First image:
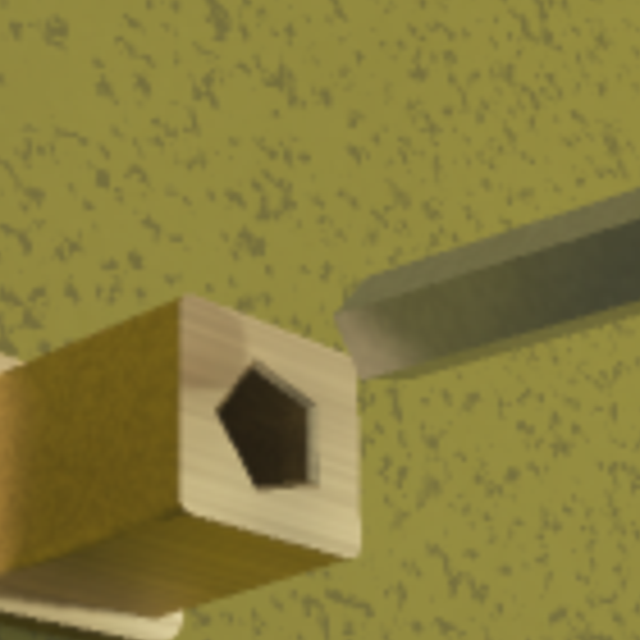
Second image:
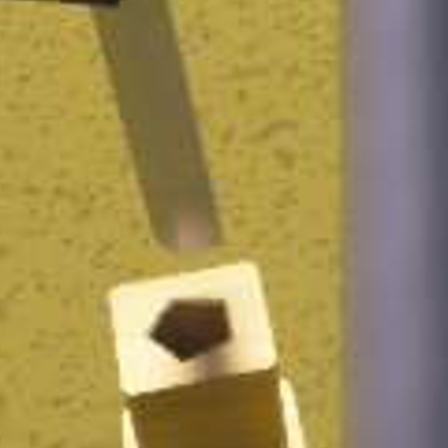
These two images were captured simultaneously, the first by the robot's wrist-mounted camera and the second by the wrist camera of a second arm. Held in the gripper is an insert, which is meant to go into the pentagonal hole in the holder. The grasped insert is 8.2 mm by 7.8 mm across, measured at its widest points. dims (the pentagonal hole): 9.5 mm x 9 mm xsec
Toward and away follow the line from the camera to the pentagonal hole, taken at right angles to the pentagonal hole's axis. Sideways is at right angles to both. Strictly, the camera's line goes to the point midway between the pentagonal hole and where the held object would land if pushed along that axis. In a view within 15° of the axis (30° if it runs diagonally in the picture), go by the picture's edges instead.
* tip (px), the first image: [376, 334]
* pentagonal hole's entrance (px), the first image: [273, 429]
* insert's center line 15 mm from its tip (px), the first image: [524, 289]
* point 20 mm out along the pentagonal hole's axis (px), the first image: [474, 357]
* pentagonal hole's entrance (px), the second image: [191, 326]
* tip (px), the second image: [192, 234]
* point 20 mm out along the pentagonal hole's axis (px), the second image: [166, 199]
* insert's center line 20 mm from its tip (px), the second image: [161, 113]
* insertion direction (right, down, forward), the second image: [0.09, 0.74, 0.67]
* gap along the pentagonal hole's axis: 9 mm
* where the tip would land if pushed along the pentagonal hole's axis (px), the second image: [202, 287]
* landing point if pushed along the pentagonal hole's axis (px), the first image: [293, 365]

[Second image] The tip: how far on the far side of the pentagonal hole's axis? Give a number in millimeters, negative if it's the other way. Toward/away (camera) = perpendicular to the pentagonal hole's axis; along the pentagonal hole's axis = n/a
6

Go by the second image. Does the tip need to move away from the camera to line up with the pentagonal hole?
no

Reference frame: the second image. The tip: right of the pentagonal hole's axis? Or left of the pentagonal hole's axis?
right

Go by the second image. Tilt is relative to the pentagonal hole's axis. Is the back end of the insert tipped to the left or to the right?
left

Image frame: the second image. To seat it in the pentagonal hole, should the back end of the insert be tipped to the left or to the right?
right

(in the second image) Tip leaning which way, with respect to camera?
Away from the camera.

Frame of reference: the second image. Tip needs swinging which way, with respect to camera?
Toward the camera.

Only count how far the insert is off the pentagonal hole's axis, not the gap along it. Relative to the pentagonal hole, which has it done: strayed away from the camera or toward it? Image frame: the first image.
away

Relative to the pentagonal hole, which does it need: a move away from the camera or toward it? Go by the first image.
toward
